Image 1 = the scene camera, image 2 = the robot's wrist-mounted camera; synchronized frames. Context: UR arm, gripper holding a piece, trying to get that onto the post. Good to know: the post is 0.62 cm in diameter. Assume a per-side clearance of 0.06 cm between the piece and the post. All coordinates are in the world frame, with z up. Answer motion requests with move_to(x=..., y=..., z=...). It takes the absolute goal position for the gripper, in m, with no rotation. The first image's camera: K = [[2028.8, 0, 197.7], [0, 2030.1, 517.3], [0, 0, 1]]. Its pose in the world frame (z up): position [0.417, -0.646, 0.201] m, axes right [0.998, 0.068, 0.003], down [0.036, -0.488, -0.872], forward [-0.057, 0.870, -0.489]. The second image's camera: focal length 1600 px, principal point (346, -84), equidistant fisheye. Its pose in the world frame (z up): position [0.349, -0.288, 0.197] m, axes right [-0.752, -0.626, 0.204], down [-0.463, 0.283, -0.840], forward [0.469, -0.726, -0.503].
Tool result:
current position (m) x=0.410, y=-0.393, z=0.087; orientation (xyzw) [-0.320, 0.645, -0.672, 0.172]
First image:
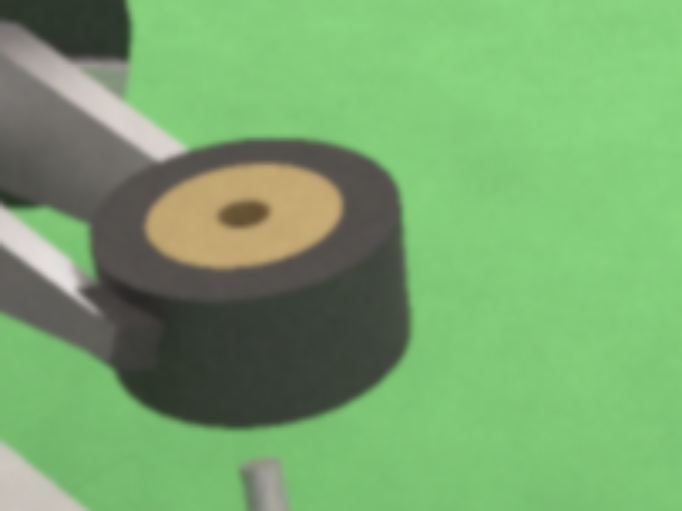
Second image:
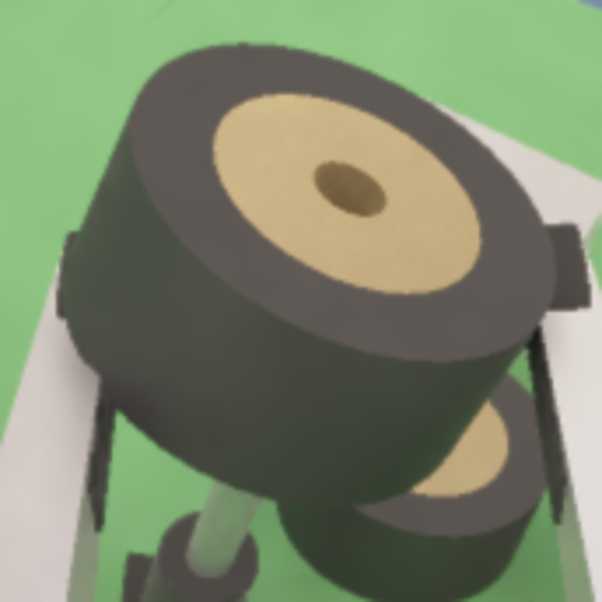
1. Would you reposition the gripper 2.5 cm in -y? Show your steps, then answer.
Now at x=0.410, y=-0.393, z=0.087
Move by x=0.000, y=-0.025, z=0.000
x: 0.410 + 0.000 = 0.410
y: -0.393 - 0.025 = -0.418
z: 0.087 + 0.000 = 0.087
Final answer: move_to(x=0.410, y=-0.418, z=0.087)
